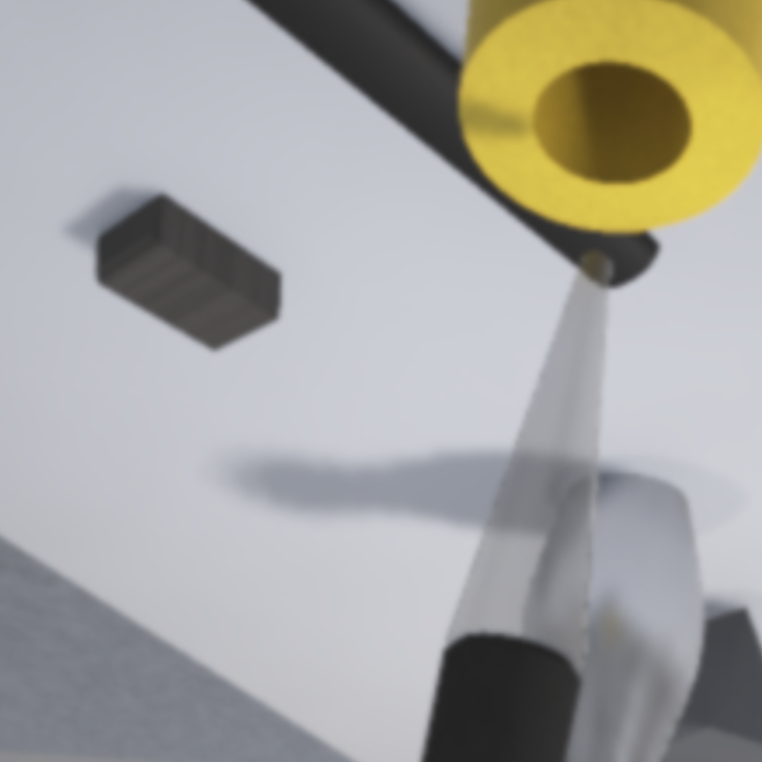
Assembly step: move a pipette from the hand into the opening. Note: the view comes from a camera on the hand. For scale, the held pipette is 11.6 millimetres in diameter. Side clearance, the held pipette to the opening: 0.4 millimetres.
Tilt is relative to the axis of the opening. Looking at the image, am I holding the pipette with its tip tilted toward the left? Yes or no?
No

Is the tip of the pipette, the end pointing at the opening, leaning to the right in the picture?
Yes

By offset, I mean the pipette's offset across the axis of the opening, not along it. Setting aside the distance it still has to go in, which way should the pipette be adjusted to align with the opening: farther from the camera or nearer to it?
Nearer
